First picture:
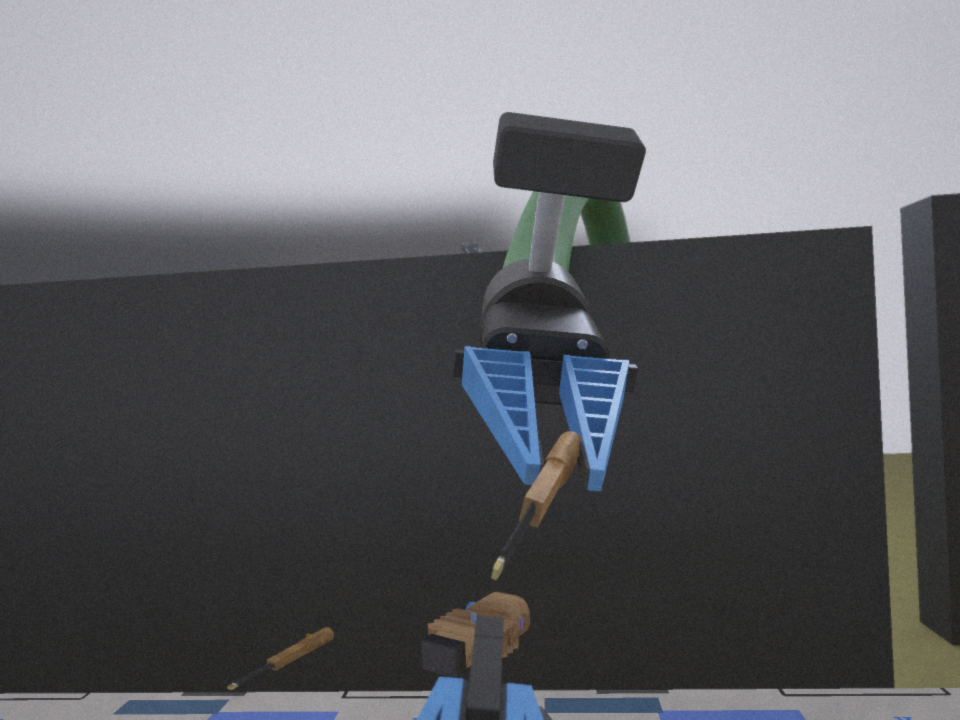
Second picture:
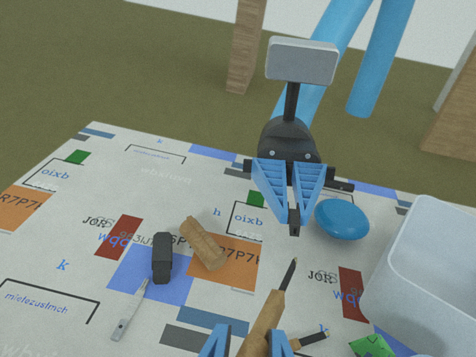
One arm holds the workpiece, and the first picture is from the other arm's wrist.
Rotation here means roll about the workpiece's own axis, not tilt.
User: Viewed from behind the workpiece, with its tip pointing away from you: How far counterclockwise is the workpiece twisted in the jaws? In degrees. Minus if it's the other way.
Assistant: 7
